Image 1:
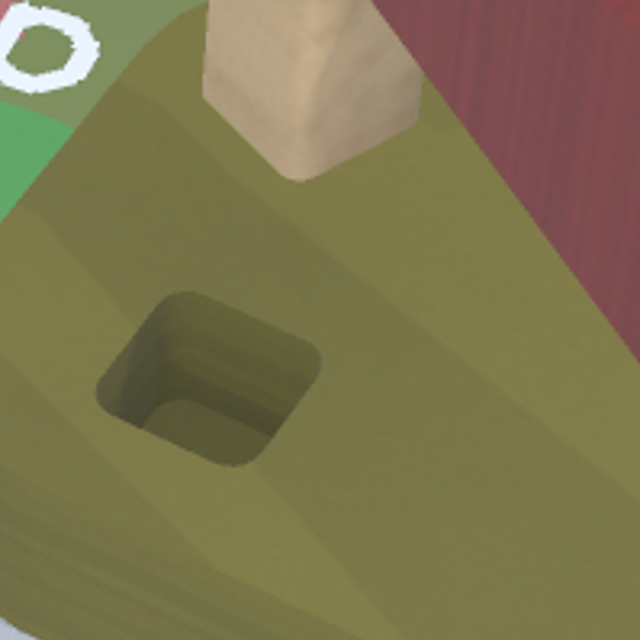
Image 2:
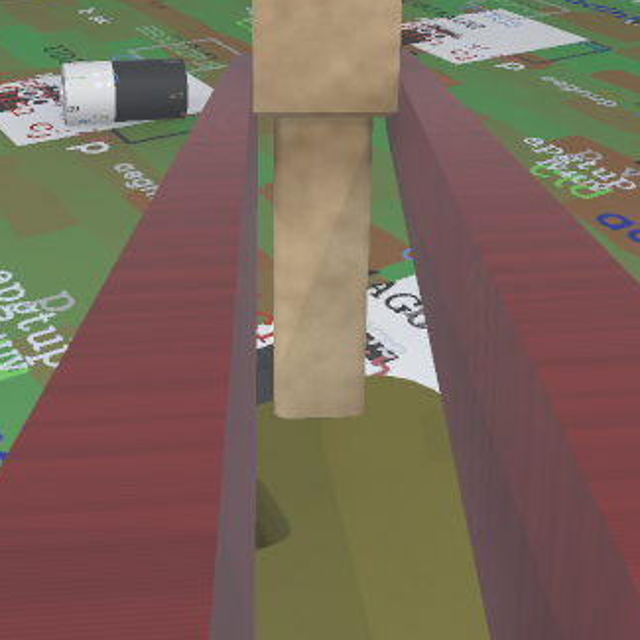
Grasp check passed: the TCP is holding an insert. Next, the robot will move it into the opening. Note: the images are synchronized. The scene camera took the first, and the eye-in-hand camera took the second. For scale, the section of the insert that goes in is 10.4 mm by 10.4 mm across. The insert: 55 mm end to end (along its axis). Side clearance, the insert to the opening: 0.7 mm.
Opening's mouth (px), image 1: (209, 377)
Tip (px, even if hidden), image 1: (309, 107)
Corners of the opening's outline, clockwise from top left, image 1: (175, 281), (335, 353), (244, 476), (82, 401)
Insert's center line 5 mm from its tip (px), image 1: (315, 49)
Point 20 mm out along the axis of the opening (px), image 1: (222, 162)
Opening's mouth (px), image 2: (231, 519)
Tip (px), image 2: (317, 392)
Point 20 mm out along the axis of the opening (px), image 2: (224, 379)
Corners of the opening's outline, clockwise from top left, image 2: (168, 504), (257, 473), (297, 535), (202, 572)
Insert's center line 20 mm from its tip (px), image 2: (319, 244)
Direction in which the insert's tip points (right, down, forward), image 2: [-0.02, 0.94, 0.34]
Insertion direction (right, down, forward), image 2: [0.01, 0.94, 0.35]
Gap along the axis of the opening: 13.9 mm
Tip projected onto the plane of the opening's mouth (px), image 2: (319, 485)
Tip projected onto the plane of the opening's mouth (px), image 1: (296, 256)
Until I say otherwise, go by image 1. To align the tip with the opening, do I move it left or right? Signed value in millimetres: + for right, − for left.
-5.0
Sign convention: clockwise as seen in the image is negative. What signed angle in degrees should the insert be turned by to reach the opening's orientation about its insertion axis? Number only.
24
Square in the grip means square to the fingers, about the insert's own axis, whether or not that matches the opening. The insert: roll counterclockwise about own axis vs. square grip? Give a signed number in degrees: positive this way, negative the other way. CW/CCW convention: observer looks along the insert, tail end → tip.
0
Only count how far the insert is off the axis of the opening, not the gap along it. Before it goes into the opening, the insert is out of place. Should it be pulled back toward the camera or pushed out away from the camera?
Pulled back
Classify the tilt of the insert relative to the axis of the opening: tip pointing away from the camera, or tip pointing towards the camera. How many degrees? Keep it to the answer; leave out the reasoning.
2° towards
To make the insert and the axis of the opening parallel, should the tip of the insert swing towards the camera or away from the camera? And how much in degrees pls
2° away
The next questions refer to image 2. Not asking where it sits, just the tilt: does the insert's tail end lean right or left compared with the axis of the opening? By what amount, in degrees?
2° right
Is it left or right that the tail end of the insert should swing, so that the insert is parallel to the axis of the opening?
Left
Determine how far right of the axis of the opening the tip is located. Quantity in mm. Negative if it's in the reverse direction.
+10.8
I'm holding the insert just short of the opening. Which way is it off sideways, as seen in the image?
Right.
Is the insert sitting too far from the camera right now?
Yes
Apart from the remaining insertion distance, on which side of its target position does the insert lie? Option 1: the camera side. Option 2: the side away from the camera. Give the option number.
2
